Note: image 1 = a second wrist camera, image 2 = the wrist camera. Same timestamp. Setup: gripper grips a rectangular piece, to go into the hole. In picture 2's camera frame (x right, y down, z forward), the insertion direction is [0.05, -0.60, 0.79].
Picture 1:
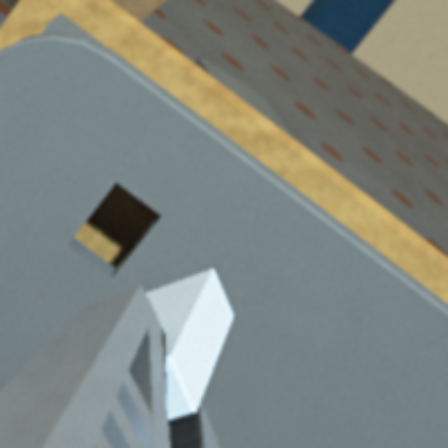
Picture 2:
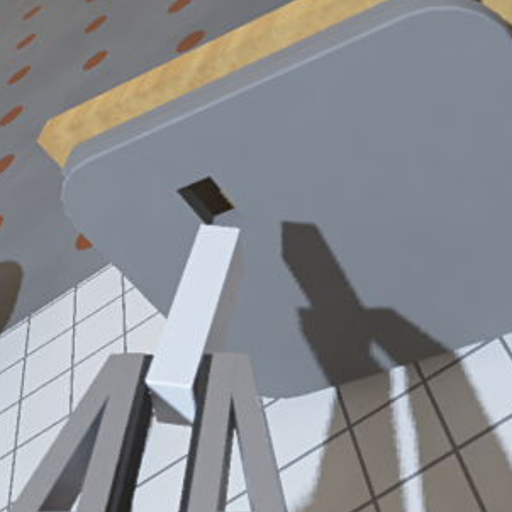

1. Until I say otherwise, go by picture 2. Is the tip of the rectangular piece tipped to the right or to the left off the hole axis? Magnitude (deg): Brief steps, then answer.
Tip at [223, 247]
20 mm back along its center line: [188, 356]
If it were straight, that would be at [201, 353]
The difference has a component of 11.3 px to the left
At about 7.42 px/mm, that's 11.3 / 7.42 = 1.5 mm
Its back end leans asin(1.5 / 20) = 4° that way, so its tip points to the right
=> 4° right
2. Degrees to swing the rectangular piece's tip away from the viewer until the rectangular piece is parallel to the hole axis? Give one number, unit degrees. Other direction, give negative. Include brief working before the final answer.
If it were straight, the rectangular piece would be seen about 46° from end-on
It's seen about 50° from end-on
Its back end leans 50 - 46 = 4° away from the viewer, so its tip points toward the viewer
=> +4
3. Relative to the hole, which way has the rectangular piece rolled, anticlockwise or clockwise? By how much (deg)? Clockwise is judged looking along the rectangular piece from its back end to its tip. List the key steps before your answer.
Across its tip, its midline runs from [204, 245] to [242, 249]
Matched to the hole, that would run from [208, 252] to [239, 242]
So it's rolled about 29° clockwise
=> 29° clockwise
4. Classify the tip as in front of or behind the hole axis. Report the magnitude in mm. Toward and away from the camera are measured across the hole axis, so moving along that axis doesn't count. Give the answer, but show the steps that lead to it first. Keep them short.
Picture 2: tip at [223, 247], hole at [210, 204]
Picture 1: tip at [184, 305], hole at [114, 230]
Let g be the gap along the axis, d the offset away from picture 2's camera, and s the offset to the right in picture 2
s ≈ 3.7 mm
In picture 2 it looks 6.0 mm out along the axis: 0.69 g + 0.72 d - 0.01 s = 6.0
In picture 1 it looks 10.8 mm across the axis (right is positive): -0.84 d + 0.55 s = 10.8
Solving: g = 19.6 mm, d = -10.4 mm
=> 10.4 mm in front
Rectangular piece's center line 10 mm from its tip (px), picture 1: [169, 335]
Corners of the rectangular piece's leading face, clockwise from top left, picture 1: [136, 295], [213, 267], [234, 314], [156, 341]
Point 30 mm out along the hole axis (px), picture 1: [73, 322]
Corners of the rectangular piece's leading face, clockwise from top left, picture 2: [201, 223], [240, 227], [244, 270], [207, 266]
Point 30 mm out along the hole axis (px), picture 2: [177, 338]
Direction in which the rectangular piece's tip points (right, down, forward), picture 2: [0.14, -0.64, 0.76]
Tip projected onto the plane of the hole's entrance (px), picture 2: [240, 165]
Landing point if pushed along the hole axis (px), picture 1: [198, 246]
